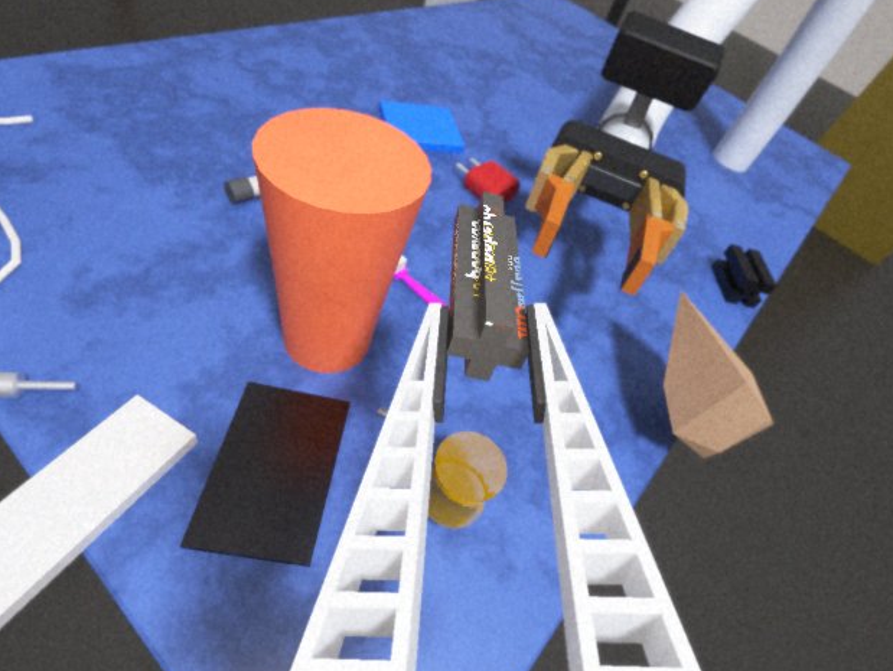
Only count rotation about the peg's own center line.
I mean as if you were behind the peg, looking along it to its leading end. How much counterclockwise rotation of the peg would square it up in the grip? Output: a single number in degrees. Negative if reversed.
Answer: 16
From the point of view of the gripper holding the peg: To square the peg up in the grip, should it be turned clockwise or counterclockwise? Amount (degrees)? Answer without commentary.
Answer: counterclockwise, 16°
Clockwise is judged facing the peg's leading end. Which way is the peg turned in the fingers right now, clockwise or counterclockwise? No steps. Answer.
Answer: counterclockwise
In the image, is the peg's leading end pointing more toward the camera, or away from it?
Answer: away
